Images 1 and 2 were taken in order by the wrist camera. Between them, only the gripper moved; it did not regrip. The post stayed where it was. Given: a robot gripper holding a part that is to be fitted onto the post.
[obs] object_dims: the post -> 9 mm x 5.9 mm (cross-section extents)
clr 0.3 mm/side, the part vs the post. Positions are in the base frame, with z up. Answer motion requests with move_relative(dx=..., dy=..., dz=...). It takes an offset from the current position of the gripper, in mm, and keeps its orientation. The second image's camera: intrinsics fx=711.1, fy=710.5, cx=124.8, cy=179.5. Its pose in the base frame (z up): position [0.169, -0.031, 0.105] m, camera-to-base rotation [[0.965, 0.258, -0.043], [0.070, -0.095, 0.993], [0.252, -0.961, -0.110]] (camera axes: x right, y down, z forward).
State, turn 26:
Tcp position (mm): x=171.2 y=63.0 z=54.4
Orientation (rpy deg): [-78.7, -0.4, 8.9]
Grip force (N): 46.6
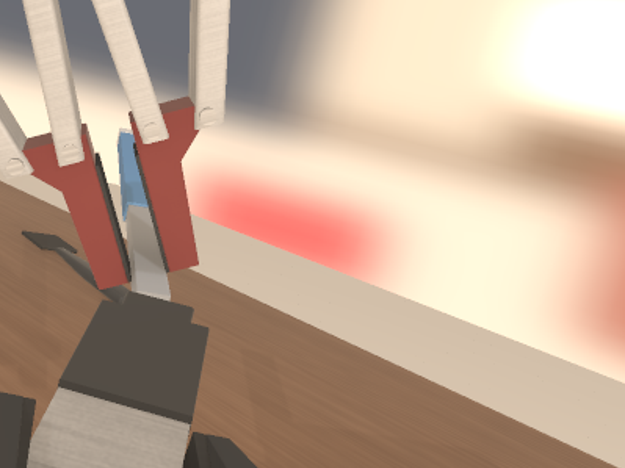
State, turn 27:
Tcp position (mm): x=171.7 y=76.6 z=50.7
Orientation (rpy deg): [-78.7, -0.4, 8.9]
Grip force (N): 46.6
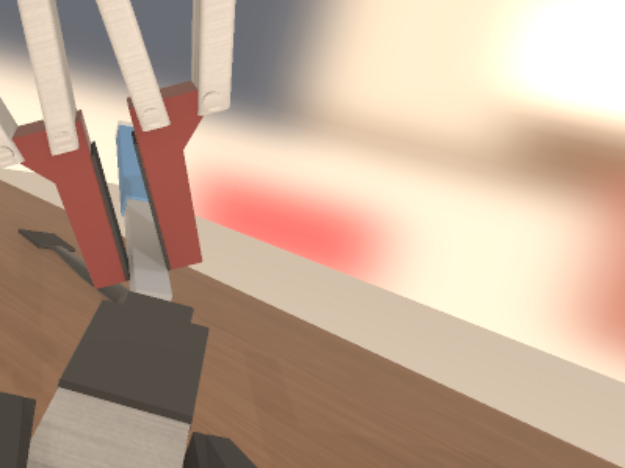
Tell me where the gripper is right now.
x=171.7 y=76.6 z=50.7
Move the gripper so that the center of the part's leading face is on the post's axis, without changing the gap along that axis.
move_relative(dx=1.1, dy=0.9, dz=-3.5)
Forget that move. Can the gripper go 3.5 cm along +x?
move_relative(dx=35.0, dy=0.0, dz=0.0)
